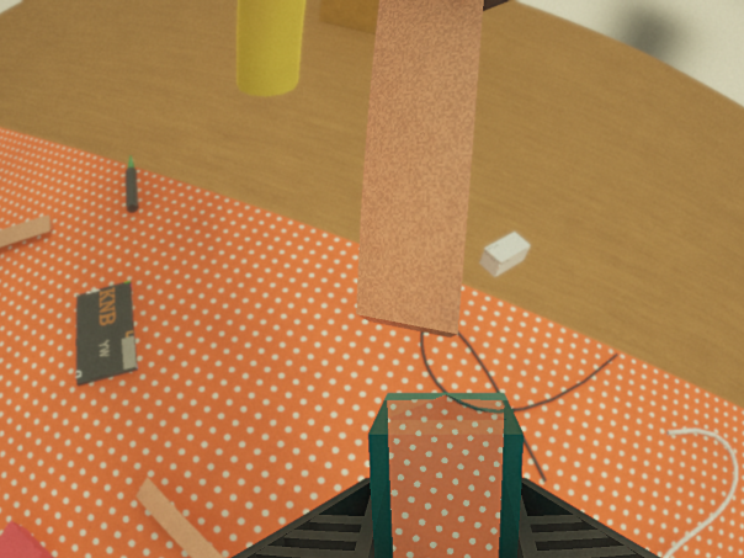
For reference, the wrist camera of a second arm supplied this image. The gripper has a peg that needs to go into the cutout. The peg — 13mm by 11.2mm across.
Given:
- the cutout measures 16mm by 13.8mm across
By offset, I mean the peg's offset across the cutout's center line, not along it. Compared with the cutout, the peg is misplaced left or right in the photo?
Left

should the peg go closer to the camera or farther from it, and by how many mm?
farther from the camera, 13.0 mm

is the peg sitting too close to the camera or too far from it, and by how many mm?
too close to the camera, 13.0 mm

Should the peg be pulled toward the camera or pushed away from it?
pushed

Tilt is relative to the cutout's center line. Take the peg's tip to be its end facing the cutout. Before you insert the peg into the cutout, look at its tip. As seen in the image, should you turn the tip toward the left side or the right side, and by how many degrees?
The right side, 4 degrees

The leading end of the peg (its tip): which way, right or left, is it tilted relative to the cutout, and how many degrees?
Left, 4°

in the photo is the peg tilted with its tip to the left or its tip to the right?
left

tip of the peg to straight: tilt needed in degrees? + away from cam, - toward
-5°

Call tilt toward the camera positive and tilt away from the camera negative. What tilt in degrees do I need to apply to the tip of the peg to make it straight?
+5°
